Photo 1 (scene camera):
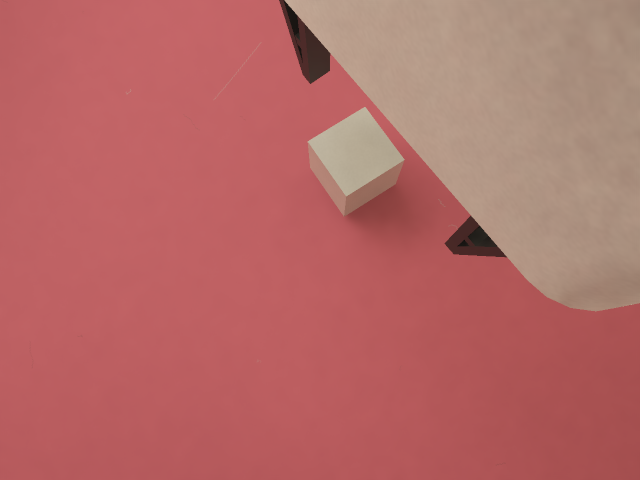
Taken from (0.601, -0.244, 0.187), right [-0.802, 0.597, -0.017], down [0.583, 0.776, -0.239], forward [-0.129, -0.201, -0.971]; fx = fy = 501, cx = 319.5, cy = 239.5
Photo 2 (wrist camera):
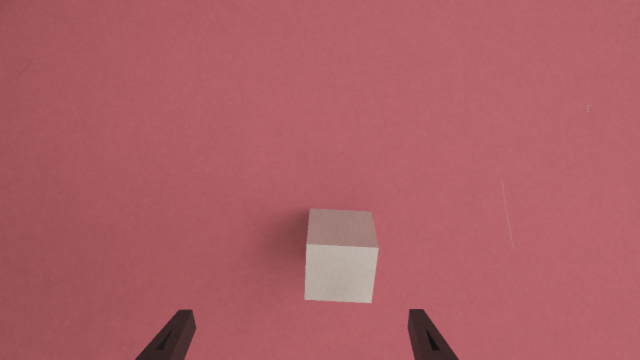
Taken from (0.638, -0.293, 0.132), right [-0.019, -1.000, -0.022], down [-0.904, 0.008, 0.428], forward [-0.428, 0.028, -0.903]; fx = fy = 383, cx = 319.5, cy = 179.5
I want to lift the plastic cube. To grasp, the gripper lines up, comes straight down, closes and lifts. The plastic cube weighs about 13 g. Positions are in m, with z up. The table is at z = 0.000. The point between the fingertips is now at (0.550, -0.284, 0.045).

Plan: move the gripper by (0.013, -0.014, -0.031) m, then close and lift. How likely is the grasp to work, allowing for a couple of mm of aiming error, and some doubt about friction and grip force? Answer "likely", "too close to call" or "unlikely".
too close to call

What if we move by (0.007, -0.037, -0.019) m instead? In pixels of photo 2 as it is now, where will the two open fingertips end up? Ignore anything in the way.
(317, 263) and (511, 261)

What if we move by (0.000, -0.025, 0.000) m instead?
(275, 319) and (491, 318)

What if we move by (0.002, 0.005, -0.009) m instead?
(187, 293) and (388, 293)

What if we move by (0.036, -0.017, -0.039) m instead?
(259, 160) and (444, 157)
